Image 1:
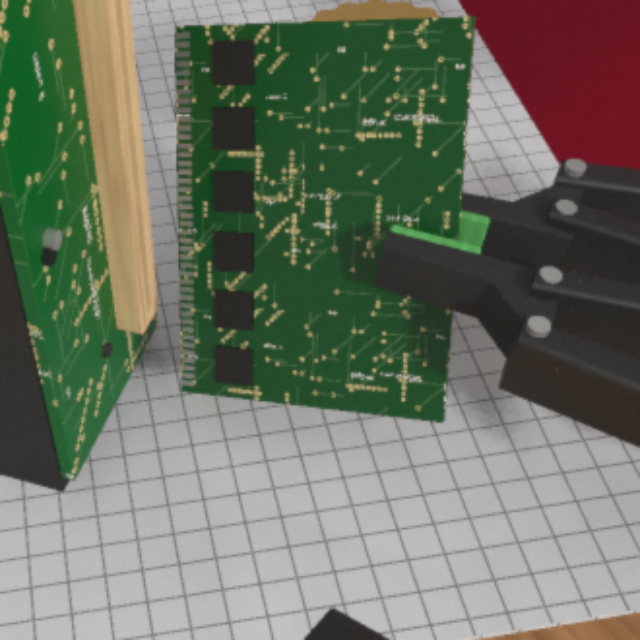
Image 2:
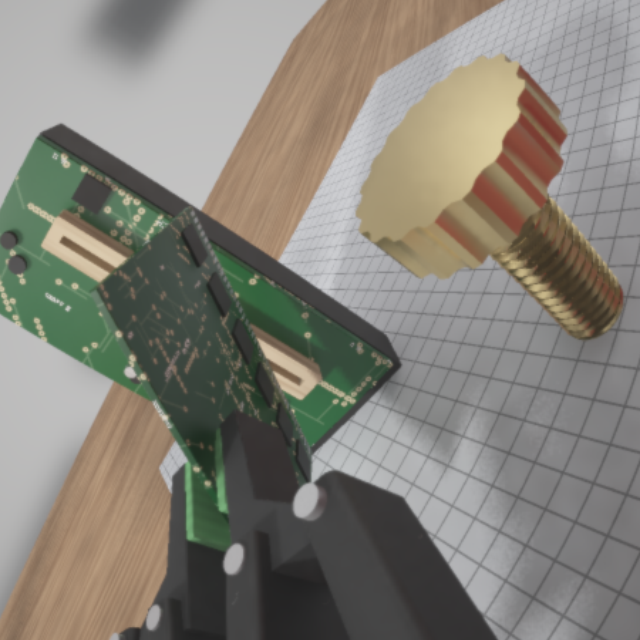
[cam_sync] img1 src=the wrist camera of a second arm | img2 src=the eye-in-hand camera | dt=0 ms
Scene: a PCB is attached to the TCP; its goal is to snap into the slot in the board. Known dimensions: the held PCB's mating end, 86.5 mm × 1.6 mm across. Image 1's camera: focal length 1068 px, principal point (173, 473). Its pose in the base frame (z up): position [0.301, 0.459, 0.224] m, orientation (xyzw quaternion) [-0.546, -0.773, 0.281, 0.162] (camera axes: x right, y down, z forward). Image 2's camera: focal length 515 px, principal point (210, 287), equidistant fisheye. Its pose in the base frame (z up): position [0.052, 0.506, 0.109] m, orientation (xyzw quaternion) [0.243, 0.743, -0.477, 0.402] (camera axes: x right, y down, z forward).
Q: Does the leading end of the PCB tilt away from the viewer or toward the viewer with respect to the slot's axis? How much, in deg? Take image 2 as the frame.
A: away, 5°
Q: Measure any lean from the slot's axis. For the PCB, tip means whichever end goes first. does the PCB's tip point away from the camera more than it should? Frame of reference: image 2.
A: yes
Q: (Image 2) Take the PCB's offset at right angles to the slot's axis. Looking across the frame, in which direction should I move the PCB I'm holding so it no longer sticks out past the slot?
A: To the left.
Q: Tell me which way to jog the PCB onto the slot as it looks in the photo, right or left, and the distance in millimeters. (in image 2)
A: Left, 19.9 millimeters
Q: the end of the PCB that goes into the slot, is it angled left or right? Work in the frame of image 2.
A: right
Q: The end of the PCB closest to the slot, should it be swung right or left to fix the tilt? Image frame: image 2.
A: It should be swung left.
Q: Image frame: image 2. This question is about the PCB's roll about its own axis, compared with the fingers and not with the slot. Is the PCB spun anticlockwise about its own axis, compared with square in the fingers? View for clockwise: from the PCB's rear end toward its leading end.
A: no
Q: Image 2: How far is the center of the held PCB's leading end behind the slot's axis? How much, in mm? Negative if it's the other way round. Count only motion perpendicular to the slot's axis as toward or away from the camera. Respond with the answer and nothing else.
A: +4.5
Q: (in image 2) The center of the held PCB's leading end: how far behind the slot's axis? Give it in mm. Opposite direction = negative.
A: +4.5
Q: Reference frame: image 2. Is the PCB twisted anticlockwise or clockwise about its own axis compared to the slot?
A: clockwise
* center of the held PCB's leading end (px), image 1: (178, 219)
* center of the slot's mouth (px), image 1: (134, 167)
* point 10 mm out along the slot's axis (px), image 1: (176, 175)
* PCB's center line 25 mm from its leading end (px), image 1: (276, 224)
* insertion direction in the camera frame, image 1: [-0.93, -0.25, 0.26]
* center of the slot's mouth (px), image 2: (188, 316)
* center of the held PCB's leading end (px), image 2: (255, 341)
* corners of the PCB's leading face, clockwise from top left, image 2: (189, 214), (194, 212), (310, 447), (305, 448)
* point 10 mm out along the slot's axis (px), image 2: (186, 333)
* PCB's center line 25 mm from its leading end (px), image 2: (245, 384)
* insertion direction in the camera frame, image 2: [0.02, -0.43, 0.90]
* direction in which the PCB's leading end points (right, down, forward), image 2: [0.18, -0.33, 0.93]
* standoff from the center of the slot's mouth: 6.8 mm
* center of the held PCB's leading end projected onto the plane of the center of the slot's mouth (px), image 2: (254, 329)
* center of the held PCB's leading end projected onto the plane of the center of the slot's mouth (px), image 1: (152, 214)
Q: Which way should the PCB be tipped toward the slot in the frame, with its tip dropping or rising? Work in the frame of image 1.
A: rising
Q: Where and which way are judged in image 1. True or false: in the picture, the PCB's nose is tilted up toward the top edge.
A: False
